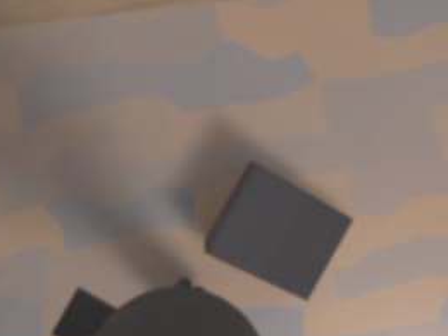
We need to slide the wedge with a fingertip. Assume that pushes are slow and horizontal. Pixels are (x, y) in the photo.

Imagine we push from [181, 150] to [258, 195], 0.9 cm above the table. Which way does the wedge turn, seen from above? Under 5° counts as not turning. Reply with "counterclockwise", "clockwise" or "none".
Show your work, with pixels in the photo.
In the photo, it goes mostly right.
The center of mass is at [266, 224].
The push's line passes above the center of mass.
Pushing right, above the center of mass, turns it clockwise.
Answer: clockwise
